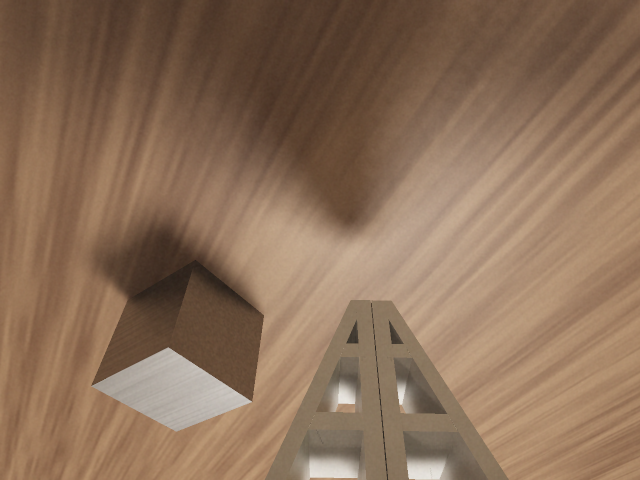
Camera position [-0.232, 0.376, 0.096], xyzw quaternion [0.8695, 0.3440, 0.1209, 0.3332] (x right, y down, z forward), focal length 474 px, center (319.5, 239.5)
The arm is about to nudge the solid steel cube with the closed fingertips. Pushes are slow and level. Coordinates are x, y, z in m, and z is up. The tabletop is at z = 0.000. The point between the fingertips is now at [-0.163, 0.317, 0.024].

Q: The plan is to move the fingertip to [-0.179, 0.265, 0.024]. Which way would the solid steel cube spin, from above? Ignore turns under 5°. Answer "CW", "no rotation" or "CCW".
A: CW

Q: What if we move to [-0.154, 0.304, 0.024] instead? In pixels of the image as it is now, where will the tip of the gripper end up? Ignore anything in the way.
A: [356, 363]

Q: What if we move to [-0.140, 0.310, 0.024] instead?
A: [406, 374]
